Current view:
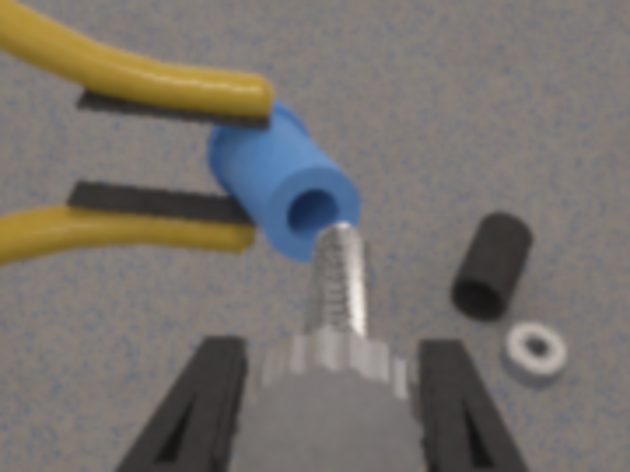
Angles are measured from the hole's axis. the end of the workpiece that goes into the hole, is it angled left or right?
right

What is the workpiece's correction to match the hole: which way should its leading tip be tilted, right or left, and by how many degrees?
Left, 21.3 degrees

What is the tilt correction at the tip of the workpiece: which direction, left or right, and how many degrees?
Left, 21.3°
